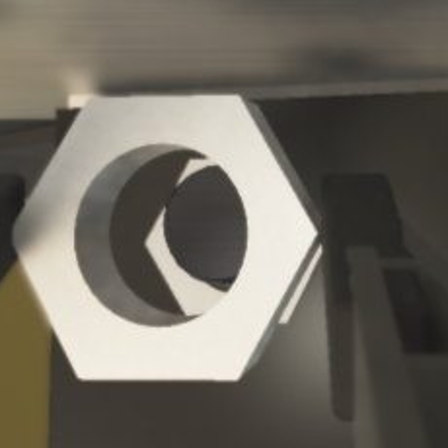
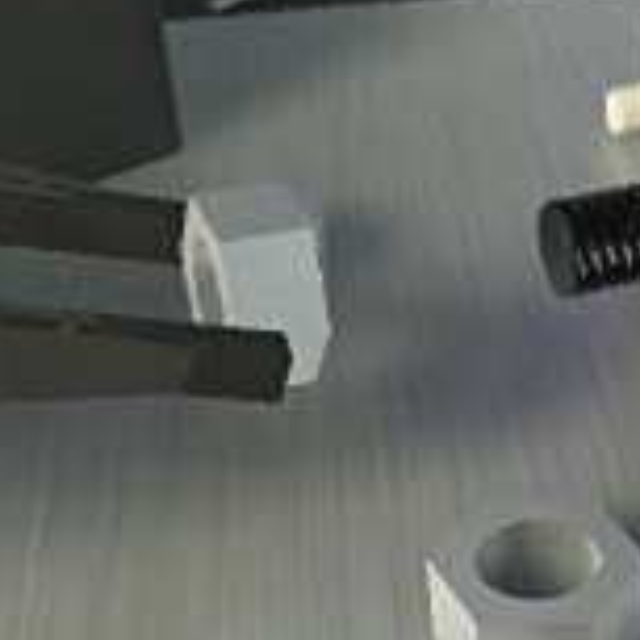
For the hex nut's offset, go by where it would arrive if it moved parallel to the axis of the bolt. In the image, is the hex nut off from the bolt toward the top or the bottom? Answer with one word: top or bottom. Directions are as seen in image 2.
top

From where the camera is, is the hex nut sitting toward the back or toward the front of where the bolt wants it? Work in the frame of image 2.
front

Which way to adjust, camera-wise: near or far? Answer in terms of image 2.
Far.

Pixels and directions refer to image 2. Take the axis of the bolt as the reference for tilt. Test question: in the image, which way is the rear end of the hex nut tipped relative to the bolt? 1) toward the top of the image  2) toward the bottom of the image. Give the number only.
1

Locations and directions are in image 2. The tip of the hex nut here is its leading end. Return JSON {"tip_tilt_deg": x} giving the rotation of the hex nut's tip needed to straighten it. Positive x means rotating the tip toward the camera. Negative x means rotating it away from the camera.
{"tip_tilt_deg": 7}

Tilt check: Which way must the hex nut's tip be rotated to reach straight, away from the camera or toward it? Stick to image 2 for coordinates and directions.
The tip must be rotated 7° toward the camera.

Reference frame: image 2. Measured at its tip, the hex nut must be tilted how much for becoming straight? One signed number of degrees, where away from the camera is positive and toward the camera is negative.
-7°
